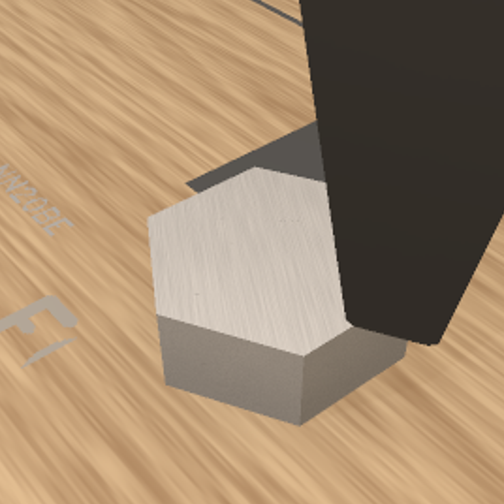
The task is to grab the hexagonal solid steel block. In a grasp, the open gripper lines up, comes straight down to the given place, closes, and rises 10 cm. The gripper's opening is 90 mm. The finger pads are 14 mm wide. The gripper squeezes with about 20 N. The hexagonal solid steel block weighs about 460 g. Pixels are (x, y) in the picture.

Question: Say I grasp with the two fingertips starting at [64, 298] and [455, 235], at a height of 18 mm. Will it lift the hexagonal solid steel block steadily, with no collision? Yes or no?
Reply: Yes
